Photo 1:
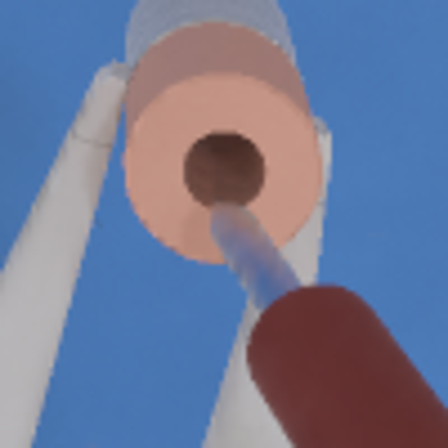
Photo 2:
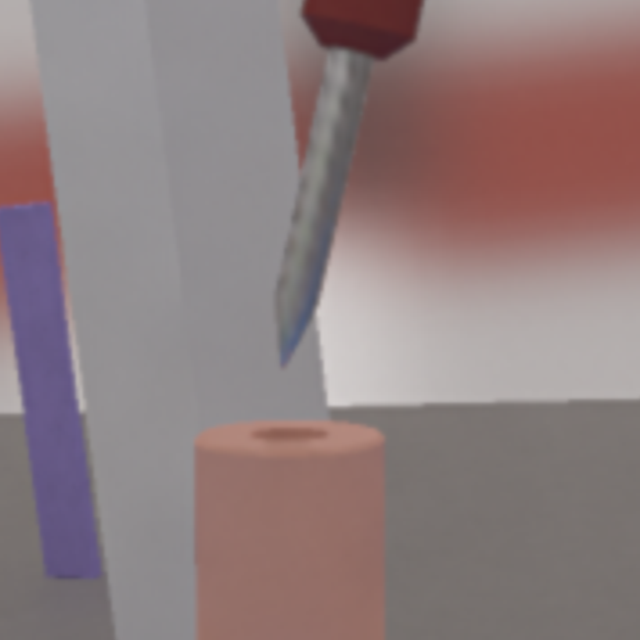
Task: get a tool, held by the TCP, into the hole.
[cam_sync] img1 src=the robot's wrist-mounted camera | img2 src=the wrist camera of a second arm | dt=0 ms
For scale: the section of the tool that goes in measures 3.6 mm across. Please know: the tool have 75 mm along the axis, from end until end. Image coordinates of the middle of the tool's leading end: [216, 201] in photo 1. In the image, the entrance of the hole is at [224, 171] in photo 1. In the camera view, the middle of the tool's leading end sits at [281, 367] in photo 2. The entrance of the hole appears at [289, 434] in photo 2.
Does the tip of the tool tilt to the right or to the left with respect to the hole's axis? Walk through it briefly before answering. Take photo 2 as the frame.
Tip at [281, 367]
20 mm back along its center line: [337, 117]
If it were straight, that would be at [280, 111]
The difference has a component of 57.5 px to the right
At about 12.92 px/mm, that's 57.5 / 12.92 = 4.5 mm
Its tail end leans asin(4.5 / 20) = 13° that way, so its tip points to the left
Answer: left

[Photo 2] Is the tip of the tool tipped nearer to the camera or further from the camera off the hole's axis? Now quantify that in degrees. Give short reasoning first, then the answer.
If it were straight, the tool would be seen about 83° from end-on
It's seen about 81° from end-on
Its tail end leans 83 - 81 = 2° nearer to the camera, so its tip points further from the camera
Answer: 2° further
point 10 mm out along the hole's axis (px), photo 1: [229, 208]
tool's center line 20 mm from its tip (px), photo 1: [286, 306]
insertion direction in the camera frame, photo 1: [-0.17, -0.39, 0.91]
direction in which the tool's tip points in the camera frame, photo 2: [-0.22, 0.97, 0.08]
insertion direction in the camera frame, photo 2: [0.01, 1.00, 0.06]
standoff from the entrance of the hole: 5.4 mm
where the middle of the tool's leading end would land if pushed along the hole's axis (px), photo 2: [282, 436]
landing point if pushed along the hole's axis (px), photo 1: [213, 182]
